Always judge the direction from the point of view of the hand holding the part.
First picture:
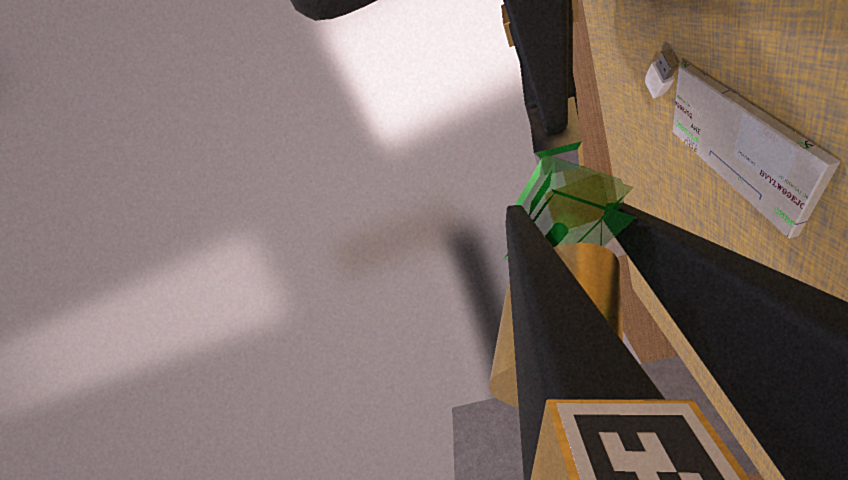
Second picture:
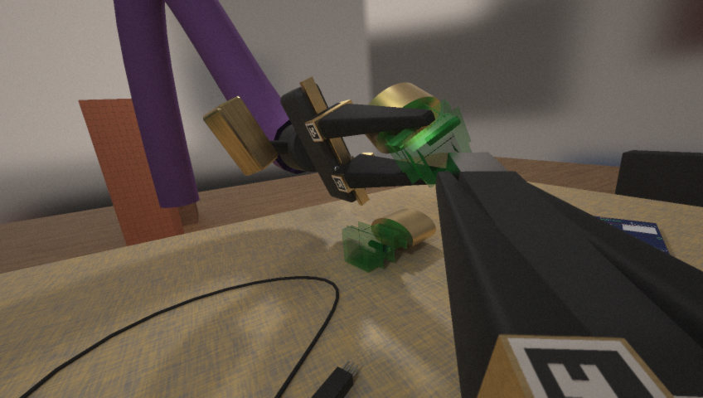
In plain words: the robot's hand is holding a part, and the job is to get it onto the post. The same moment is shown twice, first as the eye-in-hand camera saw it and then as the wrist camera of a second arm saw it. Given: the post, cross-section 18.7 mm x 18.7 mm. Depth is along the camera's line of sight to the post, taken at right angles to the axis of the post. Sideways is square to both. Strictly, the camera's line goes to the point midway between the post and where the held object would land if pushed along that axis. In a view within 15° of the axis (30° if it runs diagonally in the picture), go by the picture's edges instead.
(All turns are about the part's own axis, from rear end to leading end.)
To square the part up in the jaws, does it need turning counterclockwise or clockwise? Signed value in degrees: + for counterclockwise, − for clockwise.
13

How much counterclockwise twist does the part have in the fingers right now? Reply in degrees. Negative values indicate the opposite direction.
-13
